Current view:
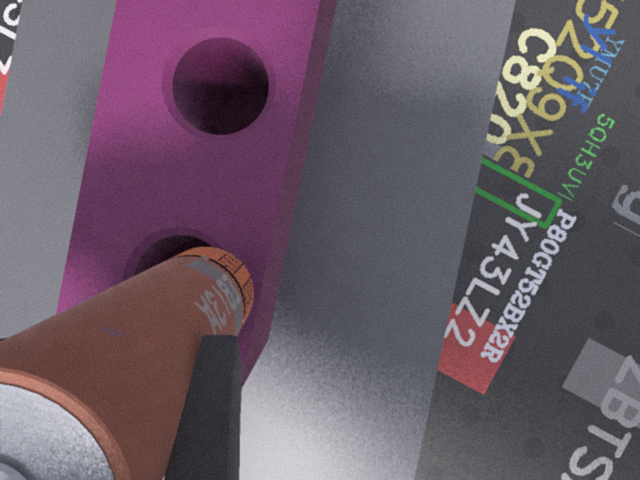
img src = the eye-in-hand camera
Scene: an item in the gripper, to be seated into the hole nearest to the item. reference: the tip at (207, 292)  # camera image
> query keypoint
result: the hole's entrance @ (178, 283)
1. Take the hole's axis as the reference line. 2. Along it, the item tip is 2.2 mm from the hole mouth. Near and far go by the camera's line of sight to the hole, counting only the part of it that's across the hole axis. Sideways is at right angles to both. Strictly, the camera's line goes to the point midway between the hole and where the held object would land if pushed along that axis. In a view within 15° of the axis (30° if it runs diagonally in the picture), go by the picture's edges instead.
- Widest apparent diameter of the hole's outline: 98 px
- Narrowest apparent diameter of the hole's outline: 96 px
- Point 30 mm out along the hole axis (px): (120, 304)
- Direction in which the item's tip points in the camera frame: [-0.01, -0.11, 0.99]
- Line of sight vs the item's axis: 18°
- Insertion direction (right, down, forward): [0.02, -0.02, 1.00]
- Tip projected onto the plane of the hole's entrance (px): (209, 291)

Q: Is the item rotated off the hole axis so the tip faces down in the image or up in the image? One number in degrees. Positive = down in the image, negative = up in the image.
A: -6

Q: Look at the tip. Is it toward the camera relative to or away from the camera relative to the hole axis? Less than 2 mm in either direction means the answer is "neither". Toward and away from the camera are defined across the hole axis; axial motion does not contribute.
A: Toward

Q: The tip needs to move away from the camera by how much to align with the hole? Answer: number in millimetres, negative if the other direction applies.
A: +6.0
